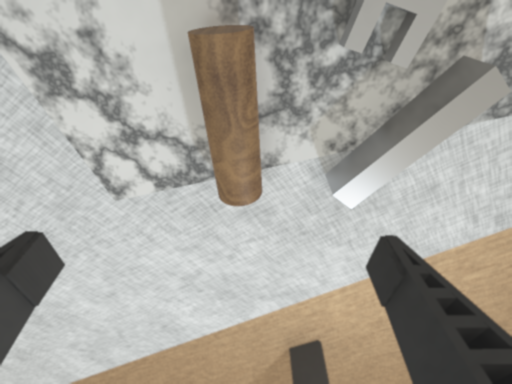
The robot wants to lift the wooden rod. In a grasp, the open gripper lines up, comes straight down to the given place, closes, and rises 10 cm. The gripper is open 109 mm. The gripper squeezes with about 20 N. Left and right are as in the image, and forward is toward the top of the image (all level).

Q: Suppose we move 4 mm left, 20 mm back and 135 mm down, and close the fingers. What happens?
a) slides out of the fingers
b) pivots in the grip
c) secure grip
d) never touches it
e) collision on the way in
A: c

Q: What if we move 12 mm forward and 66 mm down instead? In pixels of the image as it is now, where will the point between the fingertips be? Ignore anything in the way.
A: (227, 133)

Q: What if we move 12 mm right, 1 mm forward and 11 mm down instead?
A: (251, 226)

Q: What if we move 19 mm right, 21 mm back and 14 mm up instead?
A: (270, 319)

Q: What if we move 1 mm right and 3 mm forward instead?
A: (218, 244)

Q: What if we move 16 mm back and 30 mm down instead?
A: (226, 222)

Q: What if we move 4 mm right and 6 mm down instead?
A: (229, 237)

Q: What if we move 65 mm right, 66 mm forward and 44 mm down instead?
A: (412, 8)
